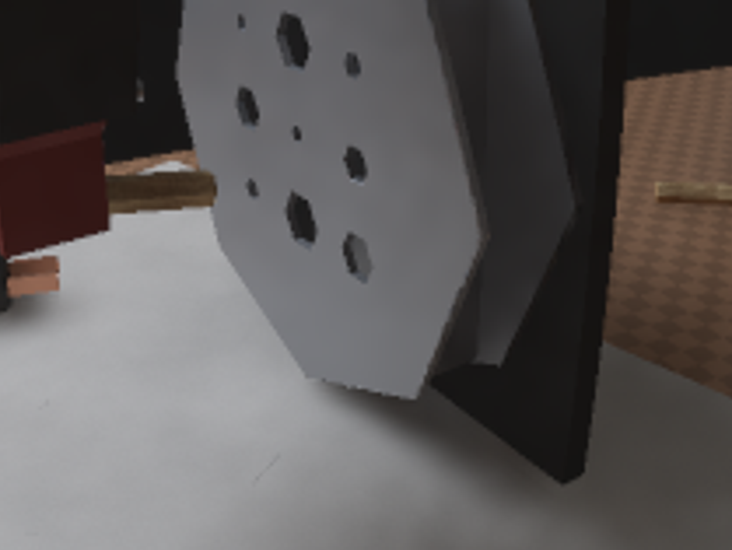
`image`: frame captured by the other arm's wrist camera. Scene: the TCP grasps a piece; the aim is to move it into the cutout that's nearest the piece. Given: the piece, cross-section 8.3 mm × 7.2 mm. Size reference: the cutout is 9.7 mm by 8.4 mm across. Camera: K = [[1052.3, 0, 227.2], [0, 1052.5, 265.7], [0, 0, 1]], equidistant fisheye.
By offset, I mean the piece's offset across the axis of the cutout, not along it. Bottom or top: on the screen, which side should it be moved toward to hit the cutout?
bottom
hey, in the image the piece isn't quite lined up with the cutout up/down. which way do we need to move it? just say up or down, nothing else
down
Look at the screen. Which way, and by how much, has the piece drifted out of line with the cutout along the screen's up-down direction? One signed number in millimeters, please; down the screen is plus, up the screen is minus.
-3.3 mm
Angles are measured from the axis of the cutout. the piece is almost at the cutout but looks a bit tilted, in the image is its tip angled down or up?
its tip is angled down.
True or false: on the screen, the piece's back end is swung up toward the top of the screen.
True
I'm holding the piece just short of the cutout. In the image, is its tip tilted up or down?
Down
